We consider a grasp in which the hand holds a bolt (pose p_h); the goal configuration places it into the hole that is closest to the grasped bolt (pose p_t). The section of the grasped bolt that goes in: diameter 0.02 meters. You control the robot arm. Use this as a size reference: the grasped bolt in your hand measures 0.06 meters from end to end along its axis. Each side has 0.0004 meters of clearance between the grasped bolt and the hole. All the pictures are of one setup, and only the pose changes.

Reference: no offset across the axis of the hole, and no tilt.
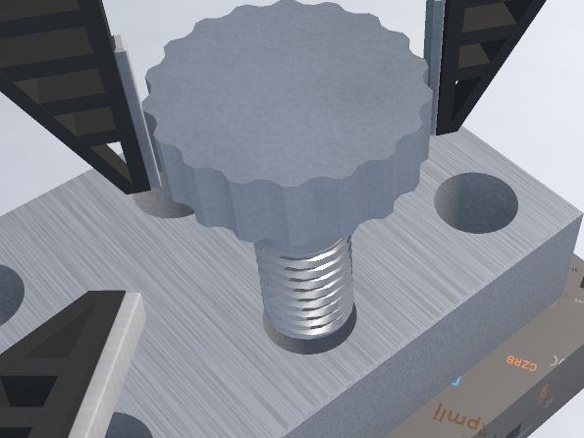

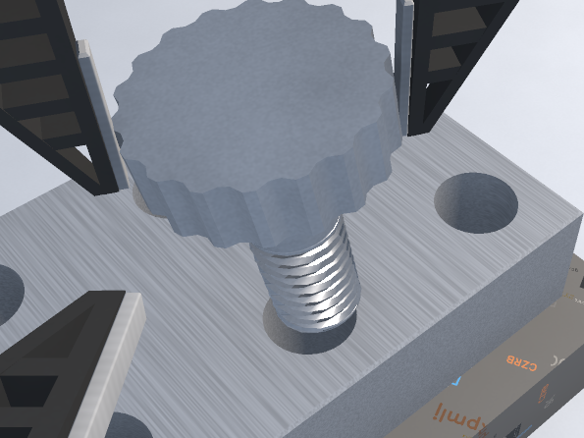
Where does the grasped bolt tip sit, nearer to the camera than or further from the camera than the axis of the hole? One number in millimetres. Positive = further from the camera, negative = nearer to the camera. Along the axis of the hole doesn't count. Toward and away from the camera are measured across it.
2
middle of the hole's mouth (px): (309, 315)

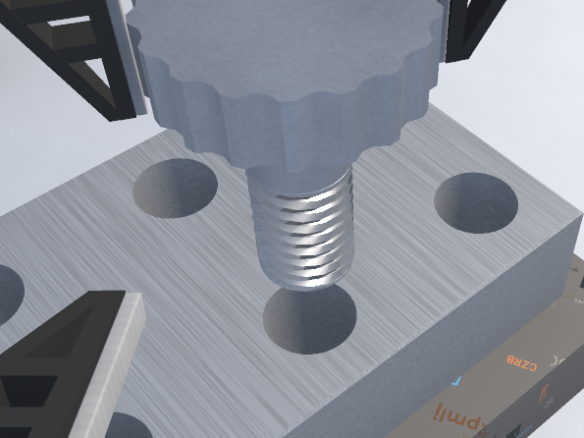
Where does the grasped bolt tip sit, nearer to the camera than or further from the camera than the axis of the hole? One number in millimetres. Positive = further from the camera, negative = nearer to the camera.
0
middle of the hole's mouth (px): (309, 315)

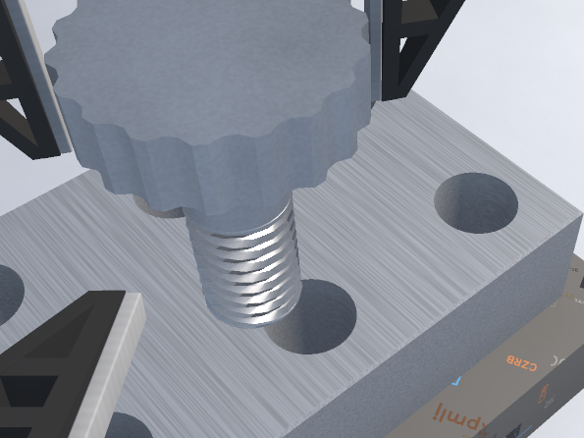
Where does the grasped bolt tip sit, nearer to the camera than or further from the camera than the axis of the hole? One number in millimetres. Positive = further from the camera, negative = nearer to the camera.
-6
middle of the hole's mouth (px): (309, 315)

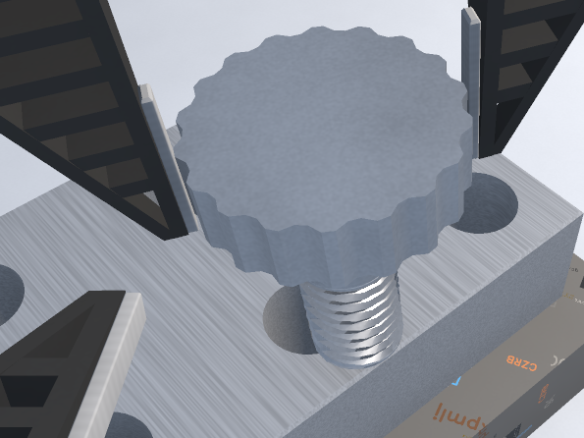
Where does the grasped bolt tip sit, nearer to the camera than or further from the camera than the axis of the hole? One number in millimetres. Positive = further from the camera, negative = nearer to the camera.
-9
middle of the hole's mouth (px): (309, 315)

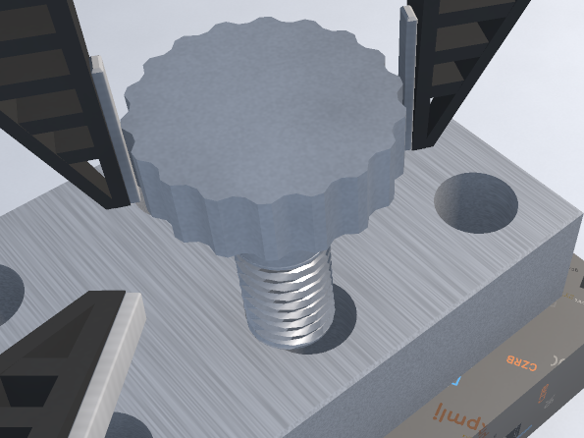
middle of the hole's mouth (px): (309, 315)

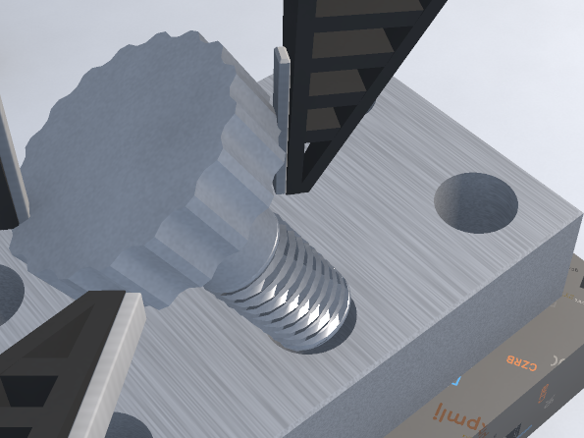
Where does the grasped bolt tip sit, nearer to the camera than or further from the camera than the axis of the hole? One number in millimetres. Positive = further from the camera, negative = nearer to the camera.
-4
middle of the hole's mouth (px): (309, 315)

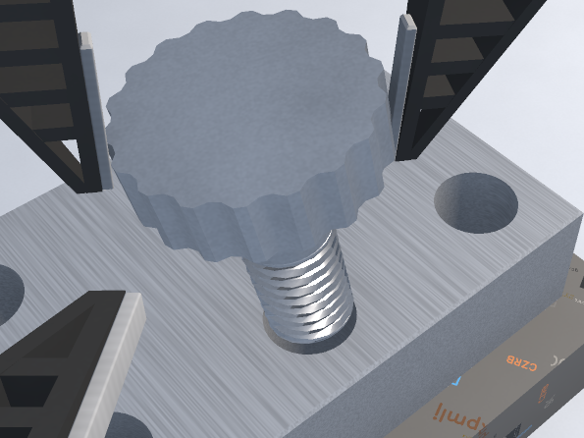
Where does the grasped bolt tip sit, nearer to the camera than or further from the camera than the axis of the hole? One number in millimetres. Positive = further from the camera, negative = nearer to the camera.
0
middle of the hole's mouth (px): (309, 315)
